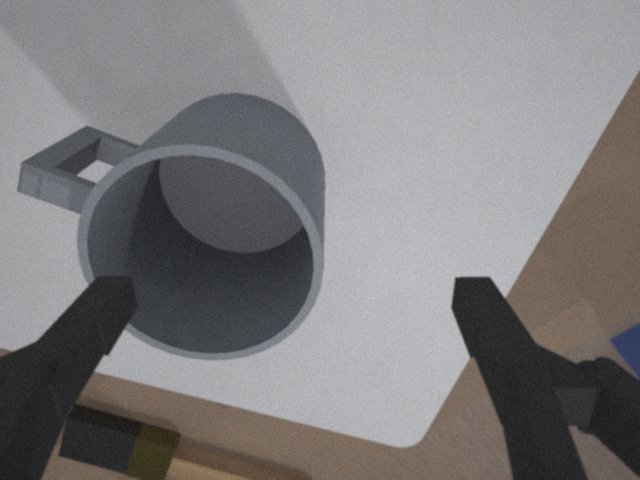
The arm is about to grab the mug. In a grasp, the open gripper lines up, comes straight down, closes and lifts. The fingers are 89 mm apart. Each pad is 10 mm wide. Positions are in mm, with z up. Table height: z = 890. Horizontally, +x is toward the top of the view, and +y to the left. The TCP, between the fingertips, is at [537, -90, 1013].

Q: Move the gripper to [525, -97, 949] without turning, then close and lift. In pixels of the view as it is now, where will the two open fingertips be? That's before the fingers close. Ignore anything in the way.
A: [209, 230] and [429, 230]

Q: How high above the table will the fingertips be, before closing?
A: 59 mm

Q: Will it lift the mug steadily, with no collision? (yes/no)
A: yes

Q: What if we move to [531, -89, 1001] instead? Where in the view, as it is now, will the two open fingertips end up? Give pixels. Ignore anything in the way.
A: [145, 288] and [436, 289]
